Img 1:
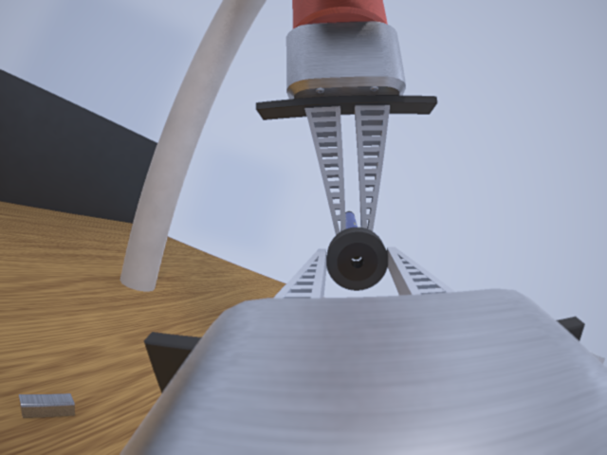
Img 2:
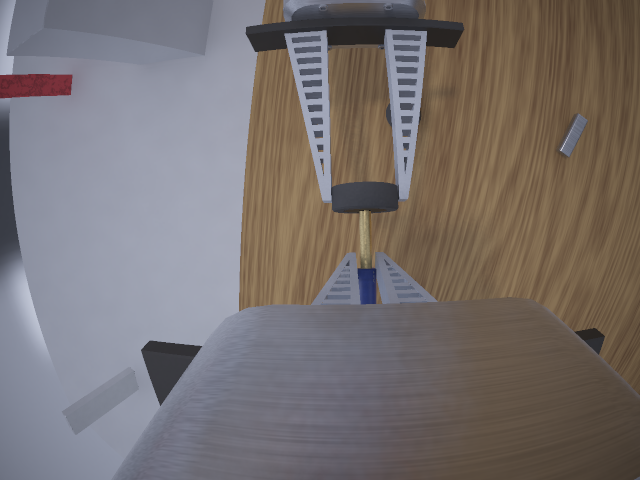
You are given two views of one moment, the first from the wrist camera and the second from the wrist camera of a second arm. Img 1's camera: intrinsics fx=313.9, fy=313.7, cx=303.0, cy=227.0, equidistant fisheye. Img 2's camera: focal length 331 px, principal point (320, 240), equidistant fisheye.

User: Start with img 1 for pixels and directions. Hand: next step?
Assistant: It's lined up and straight, so push it straight on.
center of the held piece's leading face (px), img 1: (356, 255)
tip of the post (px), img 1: (356, 255)
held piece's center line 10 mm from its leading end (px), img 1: (357, 261)
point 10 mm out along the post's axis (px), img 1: (357, 261)
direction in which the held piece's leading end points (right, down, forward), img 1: [0.10, -0.23, 0.97]
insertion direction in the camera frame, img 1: [0.10, -0.23, 0.97]
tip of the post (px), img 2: (365, 211)
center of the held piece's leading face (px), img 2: (365, 210)
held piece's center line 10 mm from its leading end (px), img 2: (364, 190)
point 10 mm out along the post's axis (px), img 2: (364, 191)
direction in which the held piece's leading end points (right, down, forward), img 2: [0.02, 1.00, -0.01]
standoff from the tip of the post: 0.2 mm
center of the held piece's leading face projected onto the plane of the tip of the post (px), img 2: (365, 211)
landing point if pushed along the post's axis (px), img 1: (356, 255)
